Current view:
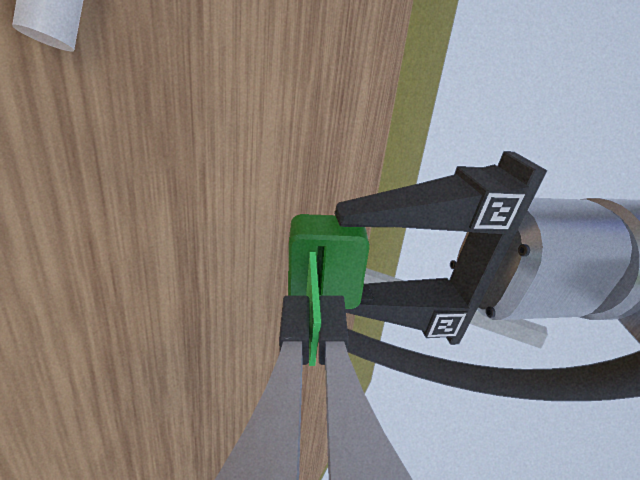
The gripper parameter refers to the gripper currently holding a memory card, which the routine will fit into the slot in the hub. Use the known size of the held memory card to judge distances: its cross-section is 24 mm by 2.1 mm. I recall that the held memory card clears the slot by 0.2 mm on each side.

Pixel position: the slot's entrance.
(319, 272)
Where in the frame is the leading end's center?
(310, 274)
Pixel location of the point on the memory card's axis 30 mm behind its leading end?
(314, 340)
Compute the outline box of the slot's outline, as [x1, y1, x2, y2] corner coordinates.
[314, 247, 324, 296]
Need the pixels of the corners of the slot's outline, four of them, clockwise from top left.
(317, 247), (324, 247), (320, 296), (314, 295)
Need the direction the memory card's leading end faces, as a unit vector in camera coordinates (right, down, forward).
[-0.05, -0.64, 0.77]
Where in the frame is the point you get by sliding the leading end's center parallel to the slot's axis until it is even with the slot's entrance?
(310, 272)
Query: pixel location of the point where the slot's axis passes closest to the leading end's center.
(319, 275)
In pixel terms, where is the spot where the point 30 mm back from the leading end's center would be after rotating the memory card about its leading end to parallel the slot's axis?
(309, 334)
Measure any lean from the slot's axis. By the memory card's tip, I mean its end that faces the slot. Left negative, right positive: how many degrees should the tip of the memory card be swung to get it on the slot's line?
3°
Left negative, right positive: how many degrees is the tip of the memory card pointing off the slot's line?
-3°
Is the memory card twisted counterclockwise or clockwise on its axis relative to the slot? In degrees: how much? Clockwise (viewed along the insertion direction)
clockwise, 1°
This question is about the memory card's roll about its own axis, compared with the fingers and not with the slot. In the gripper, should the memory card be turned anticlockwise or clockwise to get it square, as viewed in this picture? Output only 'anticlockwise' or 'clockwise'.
anticlockwise
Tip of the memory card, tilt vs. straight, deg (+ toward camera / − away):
6°
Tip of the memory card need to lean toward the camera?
No
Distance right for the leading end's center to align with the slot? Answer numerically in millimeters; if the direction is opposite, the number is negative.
+3.5
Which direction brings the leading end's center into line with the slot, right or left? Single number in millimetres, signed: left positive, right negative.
-3.5
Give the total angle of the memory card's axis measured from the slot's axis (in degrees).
6°
